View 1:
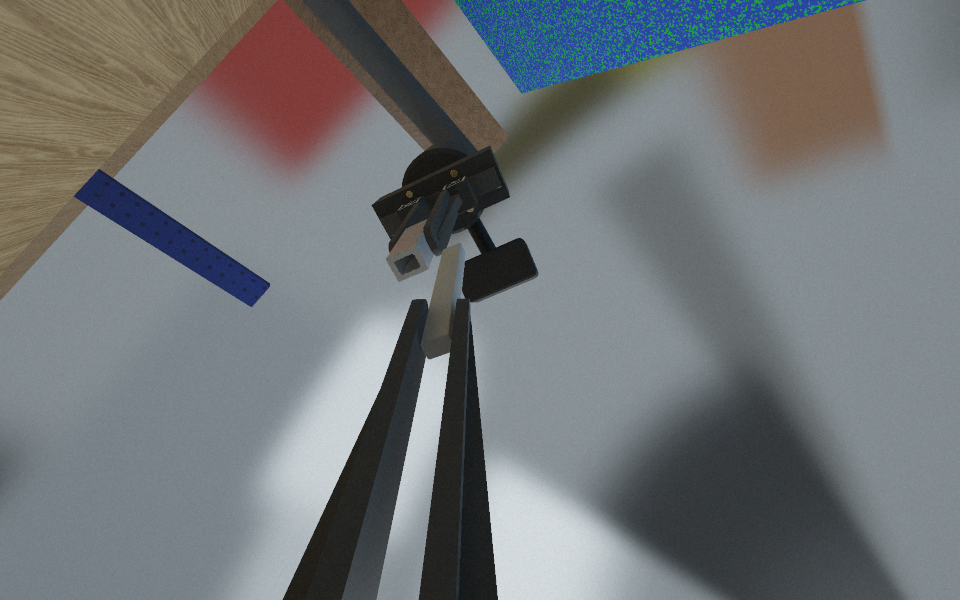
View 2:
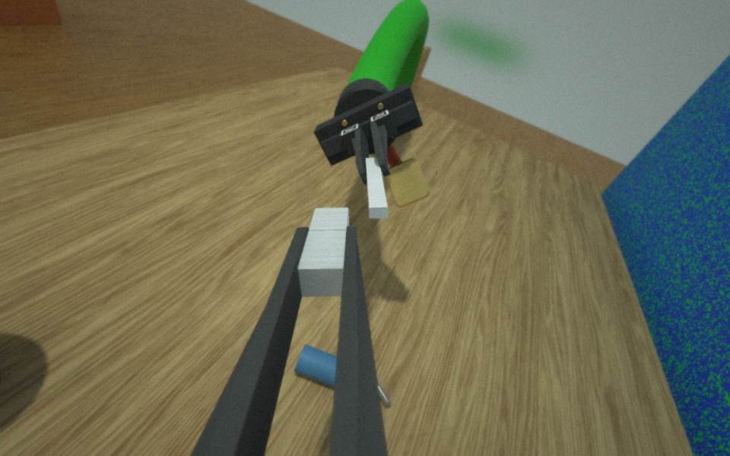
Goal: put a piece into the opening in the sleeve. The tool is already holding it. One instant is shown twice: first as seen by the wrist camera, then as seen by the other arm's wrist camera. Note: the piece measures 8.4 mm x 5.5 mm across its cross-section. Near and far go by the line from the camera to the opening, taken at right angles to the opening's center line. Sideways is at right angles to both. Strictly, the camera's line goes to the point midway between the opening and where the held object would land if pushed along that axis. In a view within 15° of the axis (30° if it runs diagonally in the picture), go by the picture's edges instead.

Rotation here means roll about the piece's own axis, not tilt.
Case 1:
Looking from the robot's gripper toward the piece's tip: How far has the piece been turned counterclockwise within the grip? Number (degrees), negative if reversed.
22
